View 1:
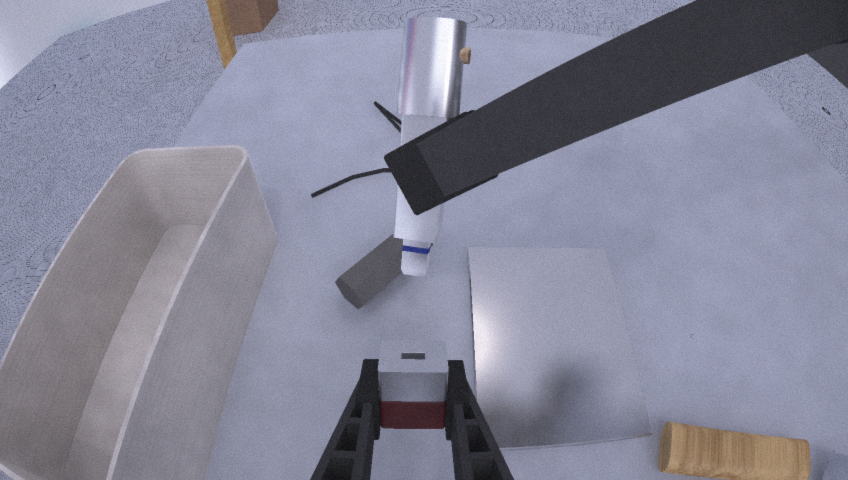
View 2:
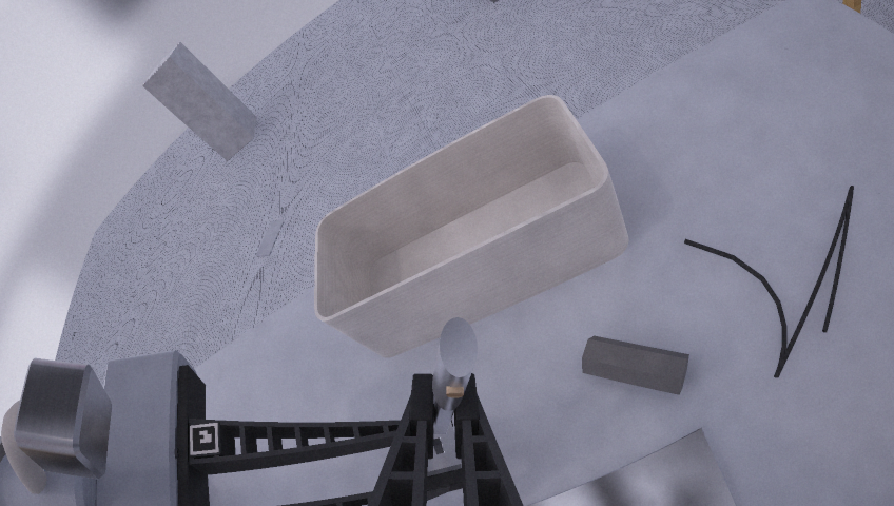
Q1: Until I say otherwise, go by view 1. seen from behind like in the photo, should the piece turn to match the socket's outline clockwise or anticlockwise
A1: anticlockwise
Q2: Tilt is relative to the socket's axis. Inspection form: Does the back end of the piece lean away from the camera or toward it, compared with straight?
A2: The back end leans 4.7° away from the camera.
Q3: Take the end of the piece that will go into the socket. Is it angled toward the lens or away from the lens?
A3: Toward the lens
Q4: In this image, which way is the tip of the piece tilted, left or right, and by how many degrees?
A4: Left, 3.5 degrees
